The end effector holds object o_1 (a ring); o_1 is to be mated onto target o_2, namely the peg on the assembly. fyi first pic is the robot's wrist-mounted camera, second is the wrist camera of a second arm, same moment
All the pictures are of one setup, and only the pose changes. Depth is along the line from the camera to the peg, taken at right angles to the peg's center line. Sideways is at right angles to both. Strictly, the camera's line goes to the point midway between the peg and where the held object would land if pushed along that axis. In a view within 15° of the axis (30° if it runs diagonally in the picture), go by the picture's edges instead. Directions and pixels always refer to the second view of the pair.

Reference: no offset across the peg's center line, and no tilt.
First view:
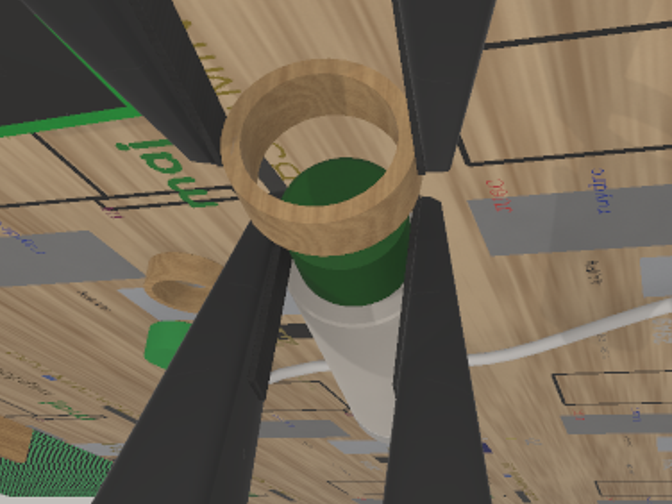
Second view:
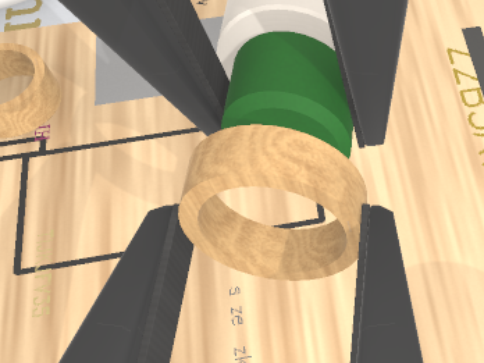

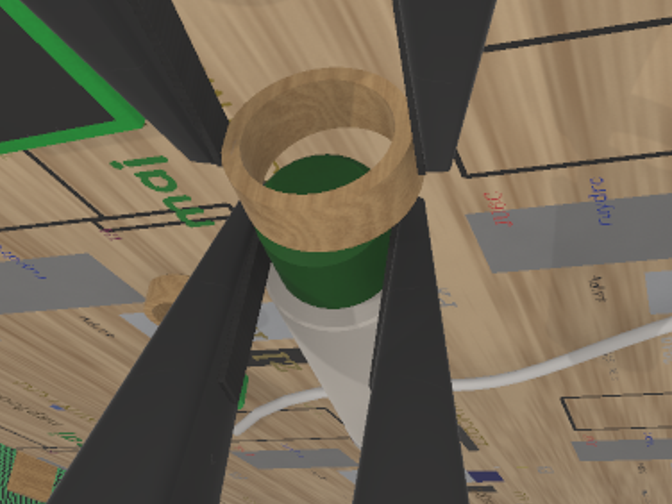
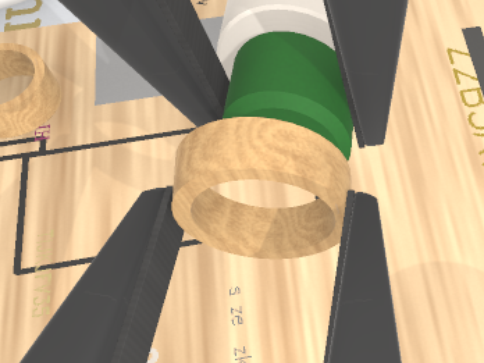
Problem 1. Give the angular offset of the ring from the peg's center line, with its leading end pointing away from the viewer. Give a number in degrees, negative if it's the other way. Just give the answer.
-5
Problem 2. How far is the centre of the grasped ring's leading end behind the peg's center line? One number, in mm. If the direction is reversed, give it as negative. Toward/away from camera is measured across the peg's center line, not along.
+2.7
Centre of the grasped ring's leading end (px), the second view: (266, 172)
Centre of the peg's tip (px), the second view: (286, 149)

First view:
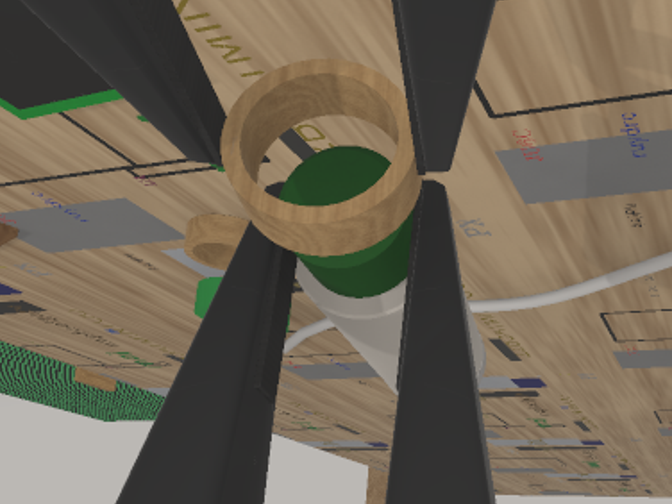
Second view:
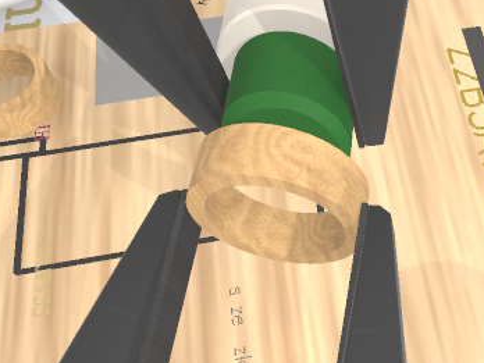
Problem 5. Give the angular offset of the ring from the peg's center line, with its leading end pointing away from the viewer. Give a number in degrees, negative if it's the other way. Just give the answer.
-8
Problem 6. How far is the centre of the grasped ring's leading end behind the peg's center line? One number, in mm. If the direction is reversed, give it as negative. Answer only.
+2.0
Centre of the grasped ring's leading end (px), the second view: (286, 177)
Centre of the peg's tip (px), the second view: (286, 149)

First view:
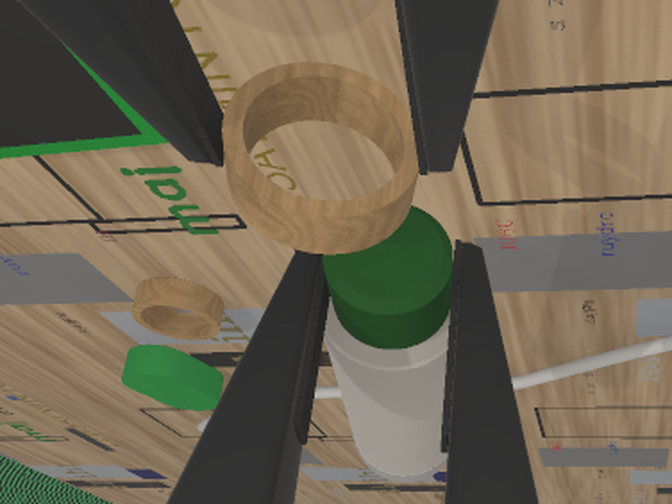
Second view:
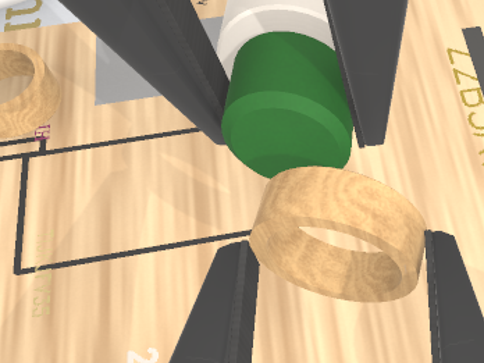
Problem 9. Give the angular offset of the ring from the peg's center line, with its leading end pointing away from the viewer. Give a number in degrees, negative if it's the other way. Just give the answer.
-7
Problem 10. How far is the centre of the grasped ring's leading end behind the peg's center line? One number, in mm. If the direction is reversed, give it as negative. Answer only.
+3.6
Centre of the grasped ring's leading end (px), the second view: (347, 217)
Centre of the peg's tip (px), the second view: (286, 149)

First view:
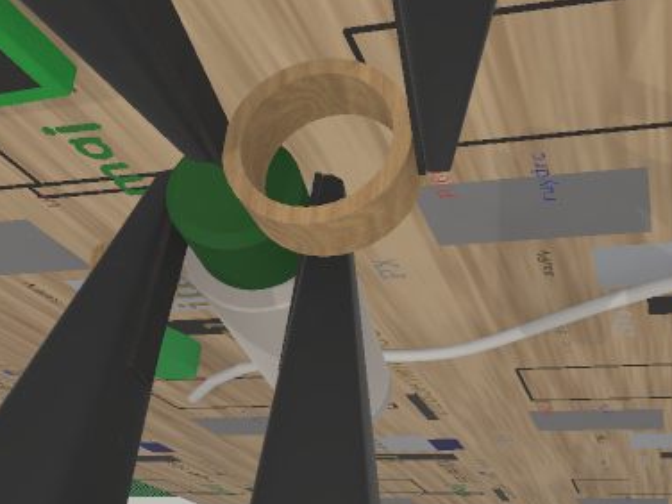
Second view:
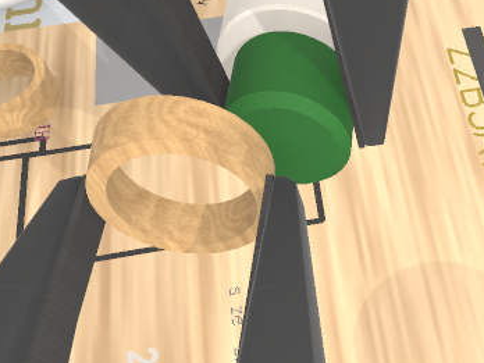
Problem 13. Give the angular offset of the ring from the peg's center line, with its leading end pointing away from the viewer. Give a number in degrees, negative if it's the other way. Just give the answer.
+3
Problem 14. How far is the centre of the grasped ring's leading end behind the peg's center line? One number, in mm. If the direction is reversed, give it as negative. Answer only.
+8.8
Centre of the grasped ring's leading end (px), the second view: (188, 160)
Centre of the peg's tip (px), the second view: (286, 149)

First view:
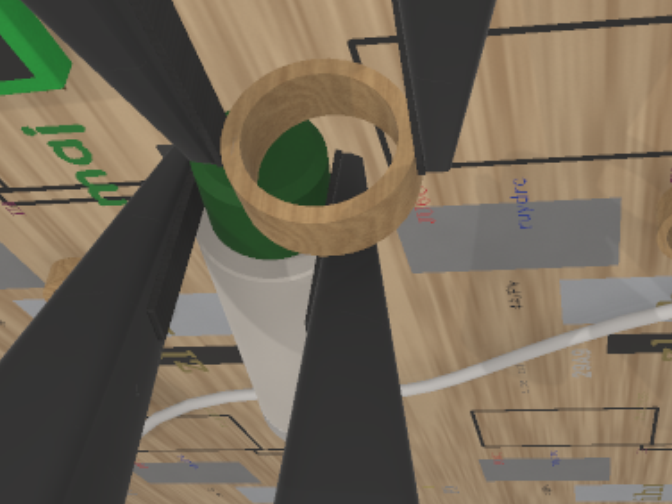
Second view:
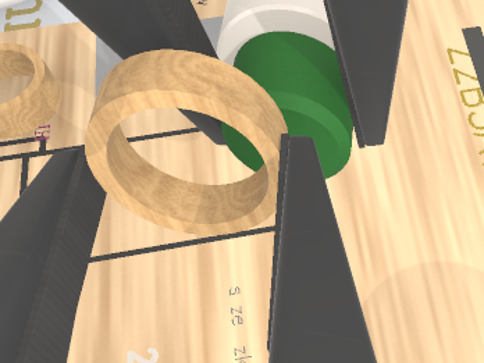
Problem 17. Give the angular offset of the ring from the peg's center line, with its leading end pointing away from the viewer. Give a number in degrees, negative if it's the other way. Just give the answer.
+8
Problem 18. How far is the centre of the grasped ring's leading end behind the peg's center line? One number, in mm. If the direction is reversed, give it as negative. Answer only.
-0.9
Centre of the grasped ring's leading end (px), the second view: (197, 131)
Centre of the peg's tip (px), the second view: (286, 149)
